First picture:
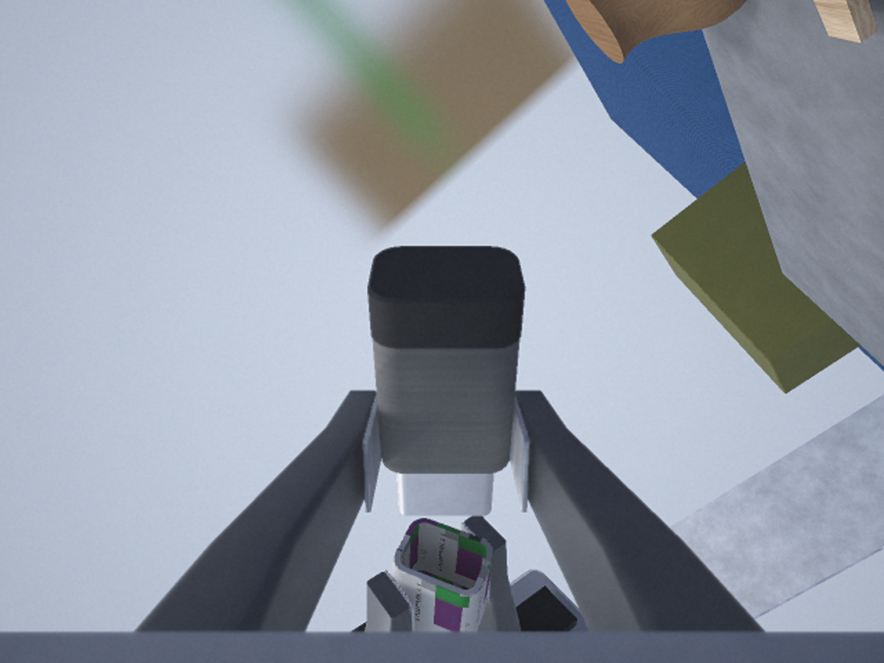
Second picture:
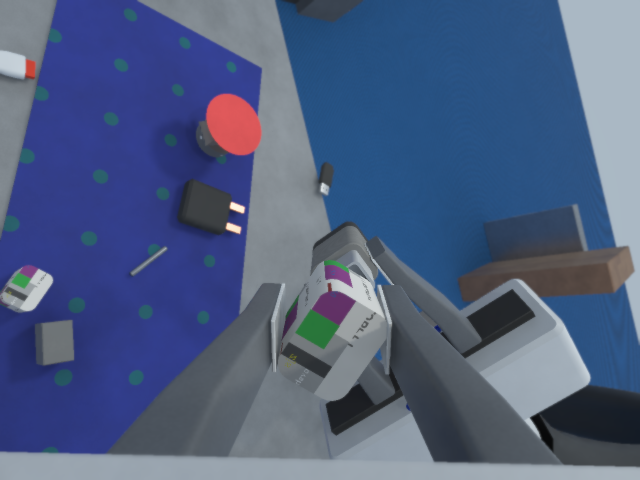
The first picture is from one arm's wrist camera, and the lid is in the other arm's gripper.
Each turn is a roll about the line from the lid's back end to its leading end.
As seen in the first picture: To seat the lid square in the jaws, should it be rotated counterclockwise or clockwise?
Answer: clockwise
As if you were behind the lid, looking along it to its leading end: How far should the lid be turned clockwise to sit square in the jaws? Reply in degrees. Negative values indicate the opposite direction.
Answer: -32
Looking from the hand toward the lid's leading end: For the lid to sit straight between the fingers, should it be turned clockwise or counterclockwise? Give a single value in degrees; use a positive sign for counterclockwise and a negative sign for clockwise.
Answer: 32
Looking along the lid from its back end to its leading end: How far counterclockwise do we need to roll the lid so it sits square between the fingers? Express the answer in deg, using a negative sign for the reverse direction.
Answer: 32
